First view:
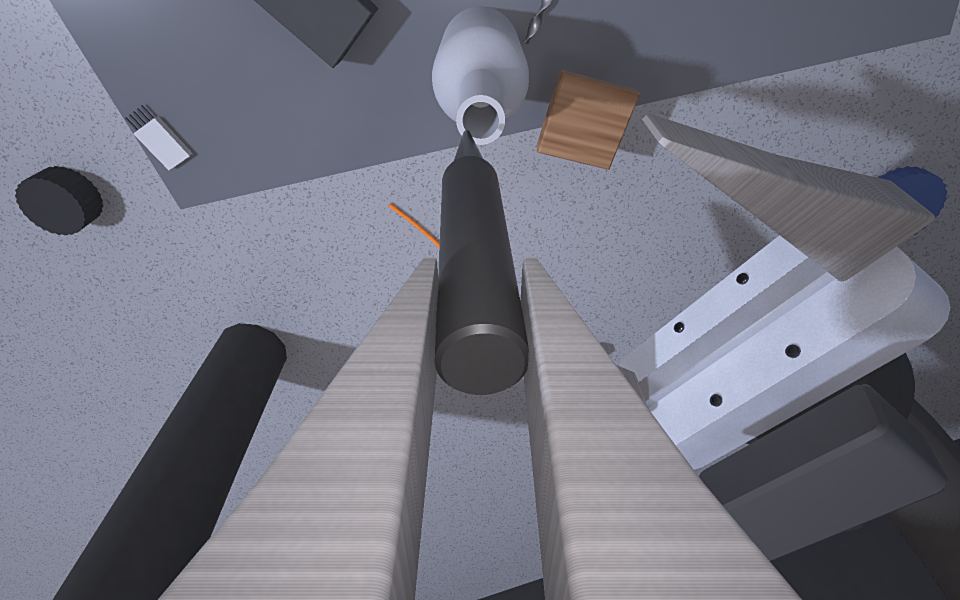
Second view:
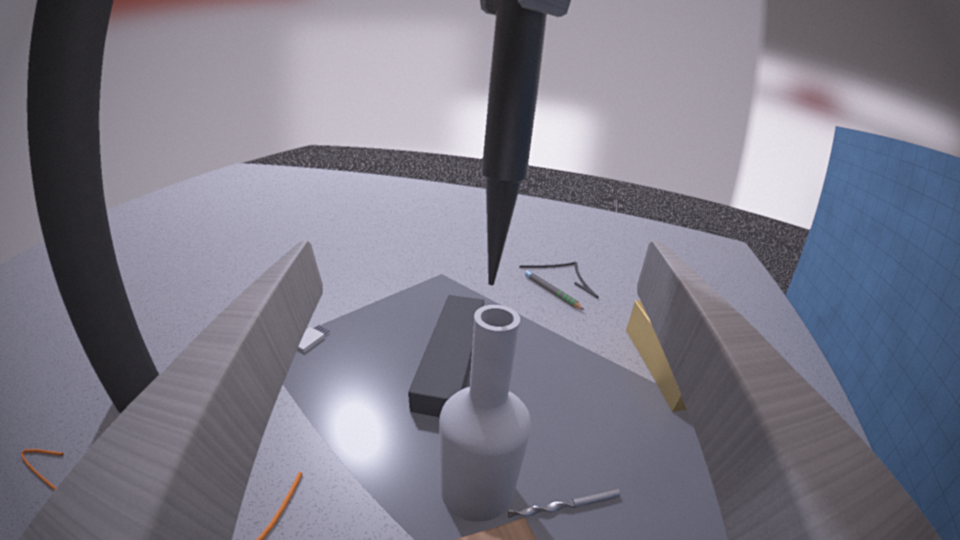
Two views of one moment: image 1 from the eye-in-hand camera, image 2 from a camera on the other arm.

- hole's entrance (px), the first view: (480, 120)
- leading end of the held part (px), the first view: (466, 133)
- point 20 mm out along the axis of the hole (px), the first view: (480, 139)
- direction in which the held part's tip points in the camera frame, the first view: [-0.04, -0.59, 0.81]
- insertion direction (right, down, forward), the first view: [0.00, -0.59, 0.81]
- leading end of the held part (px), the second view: (491, 284)
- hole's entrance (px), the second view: (497, 317)
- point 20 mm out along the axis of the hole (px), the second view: (502, 269)
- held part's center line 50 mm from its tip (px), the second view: (507, 147)
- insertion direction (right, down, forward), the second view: [-0.06, 0.89, 0.46]
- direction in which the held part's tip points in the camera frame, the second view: [-0.09, 0.87, 0.49]
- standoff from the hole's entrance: 12 mm
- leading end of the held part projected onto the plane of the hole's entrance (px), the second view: (488, 311)
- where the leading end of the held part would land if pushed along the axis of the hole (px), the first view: (467, 122)
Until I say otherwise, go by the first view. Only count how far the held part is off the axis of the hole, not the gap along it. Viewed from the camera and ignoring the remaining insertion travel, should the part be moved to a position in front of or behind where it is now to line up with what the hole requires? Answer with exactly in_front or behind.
in_front
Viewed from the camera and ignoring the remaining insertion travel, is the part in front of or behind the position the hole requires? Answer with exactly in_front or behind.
behind
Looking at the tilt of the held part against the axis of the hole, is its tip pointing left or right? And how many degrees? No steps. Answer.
left, 2 deg
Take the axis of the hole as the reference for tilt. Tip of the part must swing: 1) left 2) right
2
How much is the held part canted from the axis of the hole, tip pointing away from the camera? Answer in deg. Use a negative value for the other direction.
0
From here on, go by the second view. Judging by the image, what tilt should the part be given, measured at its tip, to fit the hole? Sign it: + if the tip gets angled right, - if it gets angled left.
2°
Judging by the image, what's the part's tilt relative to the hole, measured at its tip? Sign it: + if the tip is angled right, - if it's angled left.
-2°
